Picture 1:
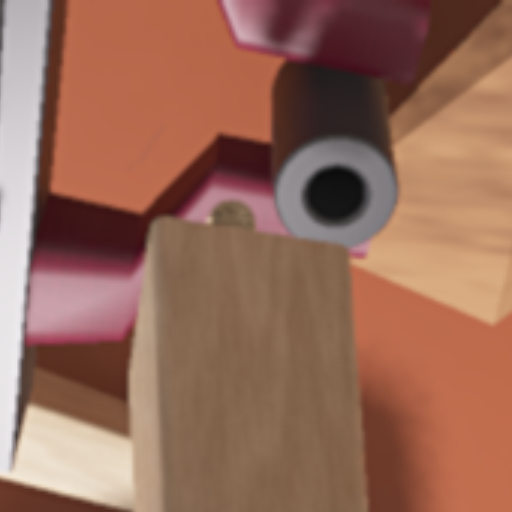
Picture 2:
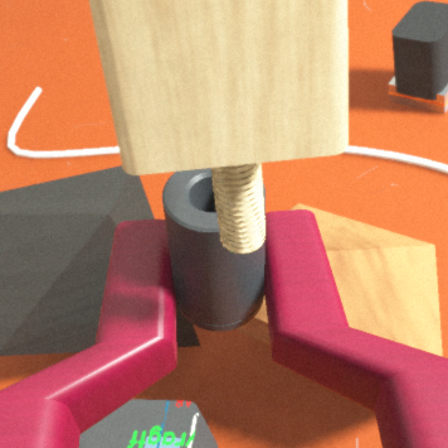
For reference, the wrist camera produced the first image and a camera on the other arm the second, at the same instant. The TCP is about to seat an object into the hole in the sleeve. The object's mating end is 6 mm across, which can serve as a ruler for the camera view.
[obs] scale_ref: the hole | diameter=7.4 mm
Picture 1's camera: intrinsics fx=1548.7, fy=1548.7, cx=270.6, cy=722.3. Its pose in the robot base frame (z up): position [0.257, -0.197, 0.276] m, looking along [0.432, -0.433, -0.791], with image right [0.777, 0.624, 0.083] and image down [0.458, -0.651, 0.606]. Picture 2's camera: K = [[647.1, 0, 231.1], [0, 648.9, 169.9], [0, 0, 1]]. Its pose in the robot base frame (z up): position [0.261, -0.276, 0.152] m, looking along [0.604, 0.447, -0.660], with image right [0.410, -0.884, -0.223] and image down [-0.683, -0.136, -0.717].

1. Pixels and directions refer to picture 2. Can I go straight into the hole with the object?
Not yet. Tilt the object's back end 3° right, pivoting on its tip. Move the object 3.8 mm left and 12.4 mm away from the camera. Then slide it straight in.
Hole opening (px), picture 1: (336, 196)
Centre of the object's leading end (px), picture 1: (231, 221)
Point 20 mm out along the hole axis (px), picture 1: (344, 287)
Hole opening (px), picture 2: (213, 191)
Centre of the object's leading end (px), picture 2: (243, 237)
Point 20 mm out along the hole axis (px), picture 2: (206, 79)
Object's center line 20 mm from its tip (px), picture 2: (230, 115)
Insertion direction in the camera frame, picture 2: [0.03, 0.72, 0.69]
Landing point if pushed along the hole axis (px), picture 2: (243, 255)
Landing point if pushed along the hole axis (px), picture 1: (231, 204)

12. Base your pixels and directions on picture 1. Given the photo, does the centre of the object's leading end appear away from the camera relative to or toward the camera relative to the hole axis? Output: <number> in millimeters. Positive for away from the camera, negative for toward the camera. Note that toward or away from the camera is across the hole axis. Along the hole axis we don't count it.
0.4

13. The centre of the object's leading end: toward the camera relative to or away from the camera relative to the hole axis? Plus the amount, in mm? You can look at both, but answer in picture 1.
Away, 0.4 mm

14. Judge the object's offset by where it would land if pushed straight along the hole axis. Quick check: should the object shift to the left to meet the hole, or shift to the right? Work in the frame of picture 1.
It should shift to the right.

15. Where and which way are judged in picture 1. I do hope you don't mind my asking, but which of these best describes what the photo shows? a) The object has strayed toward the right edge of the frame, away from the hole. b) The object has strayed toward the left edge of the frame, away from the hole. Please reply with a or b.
b
